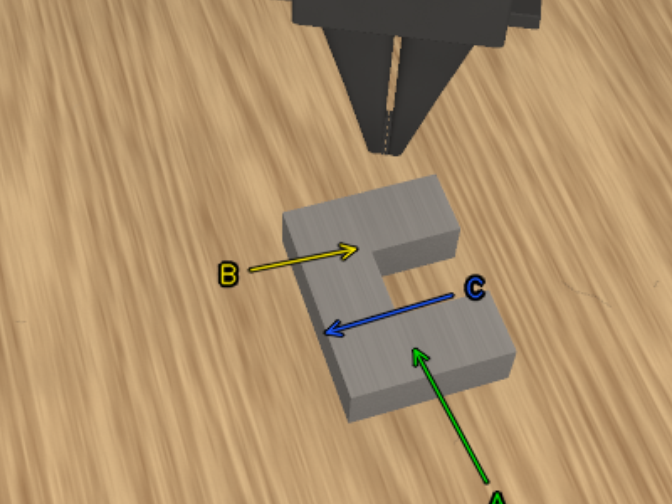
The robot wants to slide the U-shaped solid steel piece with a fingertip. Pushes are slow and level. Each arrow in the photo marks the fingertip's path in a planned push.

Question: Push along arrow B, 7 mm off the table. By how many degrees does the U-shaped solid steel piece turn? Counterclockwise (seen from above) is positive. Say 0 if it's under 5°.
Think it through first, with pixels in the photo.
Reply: The push goes from [250, 270] to [355, 249].
In the photo, it goes mostly right.
The center of mass is at [385, 296]. Projected to the push's height, it's at [384, 300].
The push's line passes above the center of mass.
Pushing right, above the center of mass, turns it clockwise.
Answer: -30
